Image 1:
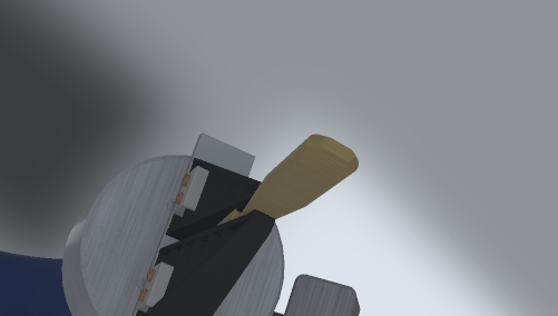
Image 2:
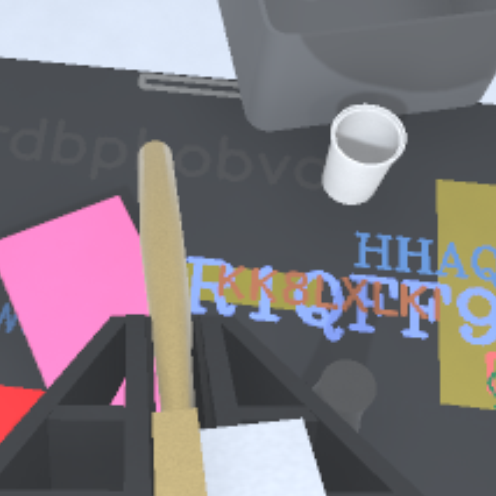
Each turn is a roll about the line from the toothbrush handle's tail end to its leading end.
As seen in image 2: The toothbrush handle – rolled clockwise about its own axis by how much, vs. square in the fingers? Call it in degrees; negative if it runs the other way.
-8
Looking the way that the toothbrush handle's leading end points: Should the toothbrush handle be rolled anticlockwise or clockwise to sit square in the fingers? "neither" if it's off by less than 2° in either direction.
clockwise
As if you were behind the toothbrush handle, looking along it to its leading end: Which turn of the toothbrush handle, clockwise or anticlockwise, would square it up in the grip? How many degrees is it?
clockwise, 8°
